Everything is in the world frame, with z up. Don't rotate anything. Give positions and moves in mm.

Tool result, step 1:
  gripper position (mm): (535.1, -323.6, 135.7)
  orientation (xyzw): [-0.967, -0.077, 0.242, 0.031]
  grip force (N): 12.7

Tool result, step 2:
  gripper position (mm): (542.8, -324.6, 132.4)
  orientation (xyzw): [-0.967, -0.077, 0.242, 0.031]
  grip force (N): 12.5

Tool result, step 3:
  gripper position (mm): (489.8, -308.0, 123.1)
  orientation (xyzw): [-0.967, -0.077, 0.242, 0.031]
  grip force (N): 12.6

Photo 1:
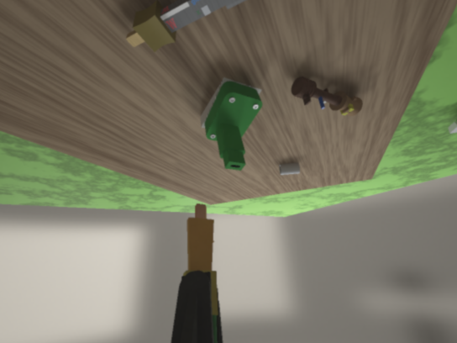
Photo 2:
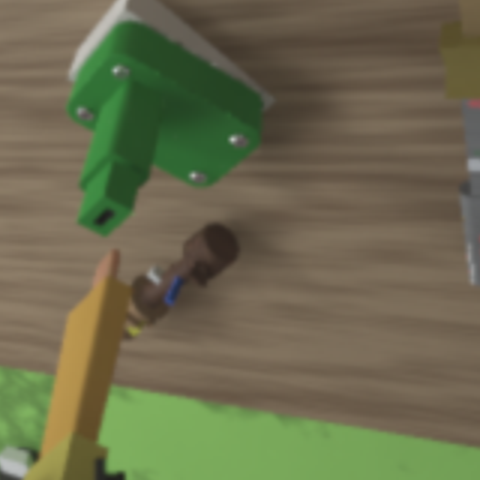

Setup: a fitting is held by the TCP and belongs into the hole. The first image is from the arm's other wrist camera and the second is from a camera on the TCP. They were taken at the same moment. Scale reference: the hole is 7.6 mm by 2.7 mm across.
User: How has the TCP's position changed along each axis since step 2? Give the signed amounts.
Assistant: (-53.0, 16.6, -9.3)
